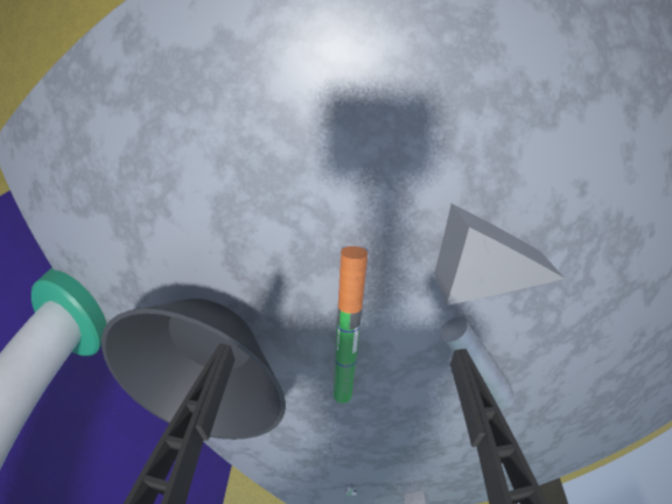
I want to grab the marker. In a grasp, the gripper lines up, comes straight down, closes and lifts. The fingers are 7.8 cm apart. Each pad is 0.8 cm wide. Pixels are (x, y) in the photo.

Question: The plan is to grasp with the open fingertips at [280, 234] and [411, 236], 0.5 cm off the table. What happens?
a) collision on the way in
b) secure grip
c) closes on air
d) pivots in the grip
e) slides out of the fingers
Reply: c
